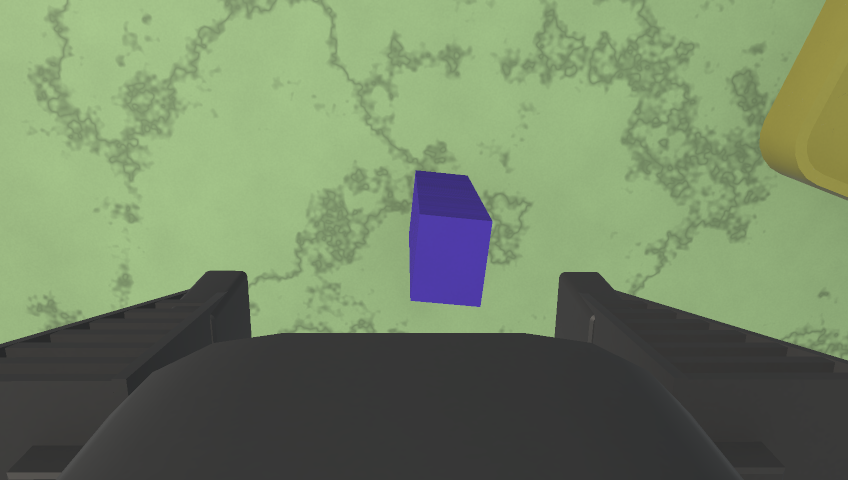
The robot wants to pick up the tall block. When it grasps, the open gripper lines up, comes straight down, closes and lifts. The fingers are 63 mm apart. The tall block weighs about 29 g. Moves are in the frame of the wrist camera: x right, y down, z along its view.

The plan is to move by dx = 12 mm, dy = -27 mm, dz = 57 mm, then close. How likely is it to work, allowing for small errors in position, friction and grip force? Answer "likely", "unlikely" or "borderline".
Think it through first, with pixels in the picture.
Open fingertips: (343, 201) and (554, 202)
Their height above the table: 45 mm
Way in: clear.
The fingers overlap it by 23 mm from their tips.
Width at the pads: 19 mm
Once gripped, the pads press on it head-on.
Weight: about 29 g
Center of mass: (443, 228), 9 mm horizontally from the middle of where it's gripped
The pads can hold that.
Answer: likely
